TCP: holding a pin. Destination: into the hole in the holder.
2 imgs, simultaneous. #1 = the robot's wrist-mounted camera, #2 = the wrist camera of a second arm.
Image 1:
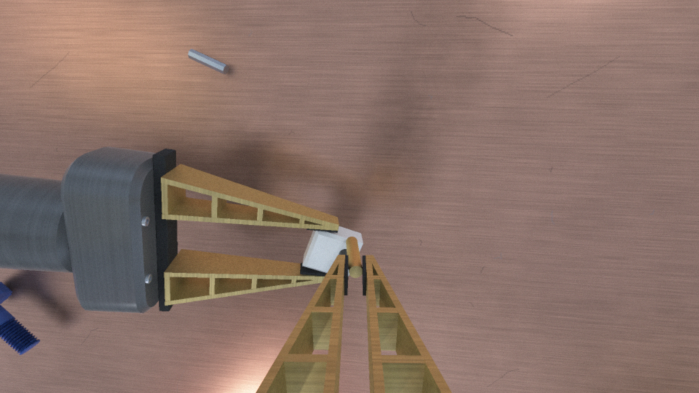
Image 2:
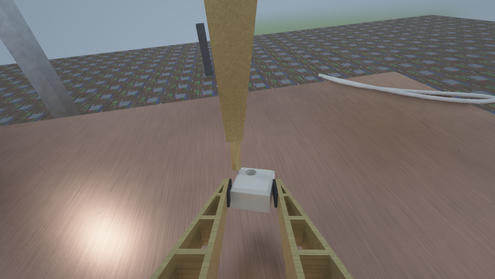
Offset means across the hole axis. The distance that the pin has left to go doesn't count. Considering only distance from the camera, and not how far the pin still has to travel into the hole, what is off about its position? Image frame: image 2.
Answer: It is too far from the camera
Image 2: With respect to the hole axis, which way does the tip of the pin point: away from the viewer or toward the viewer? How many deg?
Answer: 0.1 deg toward
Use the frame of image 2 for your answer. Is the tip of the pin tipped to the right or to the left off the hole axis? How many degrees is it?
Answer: 0.0 deg
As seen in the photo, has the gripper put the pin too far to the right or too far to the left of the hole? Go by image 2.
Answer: It has put it too far to the left.
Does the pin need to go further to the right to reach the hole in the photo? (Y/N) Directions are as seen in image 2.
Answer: Y
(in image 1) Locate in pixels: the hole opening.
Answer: (345, 254)
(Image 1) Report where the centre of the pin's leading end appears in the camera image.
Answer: (351, 241)
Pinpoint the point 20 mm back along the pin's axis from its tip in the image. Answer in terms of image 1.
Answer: (354, 259)
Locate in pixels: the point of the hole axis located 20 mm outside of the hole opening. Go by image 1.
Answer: (347, 273)
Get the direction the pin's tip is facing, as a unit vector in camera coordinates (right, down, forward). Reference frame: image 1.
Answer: [-0.07, -0.34, 0.94]
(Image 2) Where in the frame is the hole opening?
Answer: (250, 172)
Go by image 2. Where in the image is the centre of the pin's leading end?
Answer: (236, 168)
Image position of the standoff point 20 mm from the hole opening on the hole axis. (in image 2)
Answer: (250, 148)
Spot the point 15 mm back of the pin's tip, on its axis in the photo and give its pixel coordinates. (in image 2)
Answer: (235, 150)
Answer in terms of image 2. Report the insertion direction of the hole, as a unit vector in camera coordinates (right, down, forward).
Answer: [0.01, 0.91, 0.41]
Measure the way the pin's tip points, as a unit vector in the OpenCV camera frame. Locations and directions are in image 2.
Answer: [0.01, 0.91, 0.41]
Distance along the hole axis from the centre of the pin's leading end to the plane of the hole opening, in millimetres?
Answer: 2.5 mm
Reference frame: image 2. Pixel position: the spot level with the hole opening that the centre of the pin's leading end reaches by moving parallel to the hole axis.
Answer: (236, 171)
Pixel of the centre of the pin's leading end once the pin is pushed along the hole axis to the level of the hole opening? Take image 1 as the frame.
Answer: (351, 239)
